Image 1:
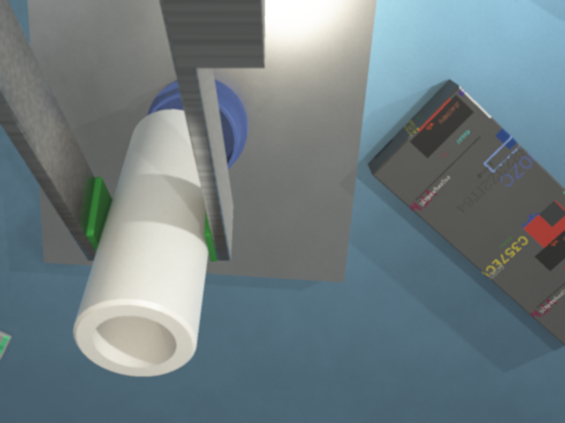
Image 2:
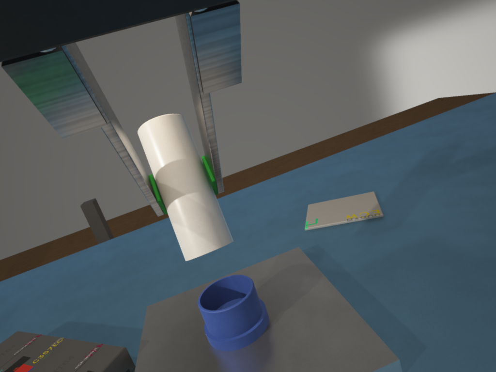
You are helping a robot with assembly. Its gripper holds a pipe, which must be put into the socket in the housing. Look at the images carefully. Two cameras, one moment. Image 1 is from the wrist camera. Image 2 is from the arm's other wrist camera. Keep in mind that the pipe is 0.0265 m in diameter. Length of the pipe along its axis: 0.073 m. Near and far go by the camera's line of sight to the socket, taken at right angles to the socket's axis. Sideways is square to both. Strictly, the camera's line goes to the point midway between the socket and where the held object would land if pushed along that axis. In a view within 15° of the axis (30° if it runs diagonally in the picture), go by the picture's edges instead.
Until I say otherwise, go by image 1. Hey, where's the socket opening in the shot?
[190, 140]
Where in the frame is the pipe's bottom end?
[176, 147]
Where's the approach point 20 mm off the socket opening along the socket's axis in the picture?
[181, 156]
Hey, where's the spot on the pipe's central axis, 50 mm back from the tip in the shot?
[150, 267]
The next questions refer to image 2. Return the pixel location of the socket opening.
[225, 291]
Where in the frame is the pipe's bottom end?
[209, 250]
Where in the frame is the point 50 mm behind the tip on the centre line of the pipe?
[176, 163]
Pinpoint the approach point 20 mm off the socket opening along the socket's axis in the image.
[213, 261]
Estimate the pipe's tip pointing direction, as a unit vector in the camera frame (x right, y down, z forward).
[0.37, 0.92, -0.10]
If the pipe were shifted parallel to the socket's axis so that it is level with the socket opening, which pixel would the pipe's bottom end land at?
[227, 296]
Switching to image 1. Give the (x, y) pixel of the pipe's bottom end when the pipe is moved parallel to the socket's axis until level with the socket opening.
[189, 126]
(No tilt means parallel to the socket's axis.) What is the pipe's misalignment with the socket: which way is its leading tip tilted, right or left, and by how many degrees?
Left, 11 degrees
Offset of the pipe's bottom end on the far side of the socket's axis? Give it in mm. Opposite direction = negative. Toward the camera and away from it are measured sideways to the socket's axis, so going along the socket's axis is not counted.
-4
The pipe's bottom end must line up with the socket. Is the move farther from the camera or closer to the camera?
Farther
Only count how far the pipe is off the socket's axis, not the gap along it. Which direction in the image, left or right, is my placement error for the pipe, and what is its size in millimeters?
Left, 3 mm
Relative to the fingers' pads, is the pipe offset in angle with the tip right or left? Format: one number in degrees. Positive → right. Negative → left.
0
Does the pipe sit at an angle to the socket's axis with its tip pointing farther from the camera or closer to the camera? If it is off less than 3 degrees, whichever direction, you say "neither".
Closer
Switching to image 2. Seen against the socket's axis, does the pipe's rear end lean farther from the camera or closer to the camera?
Farther
